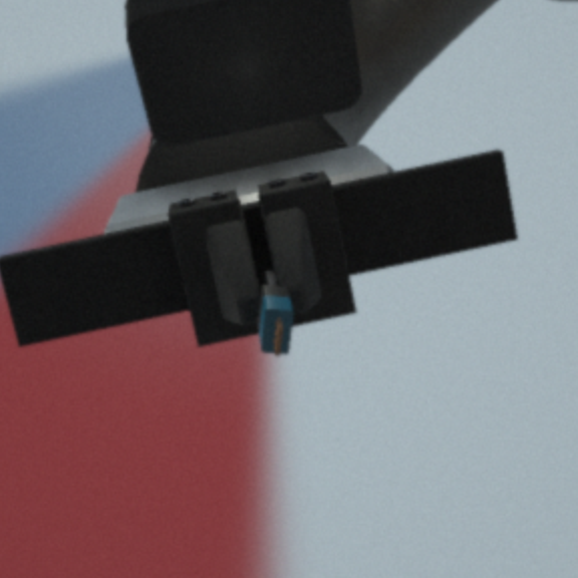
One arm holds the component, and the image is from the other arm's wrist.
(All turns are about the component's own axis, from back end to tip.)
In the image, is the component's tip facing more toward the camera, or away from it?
Toward
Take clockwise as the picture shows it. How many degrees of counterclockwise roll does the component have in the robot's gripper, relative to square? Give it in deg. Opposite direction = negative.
-18
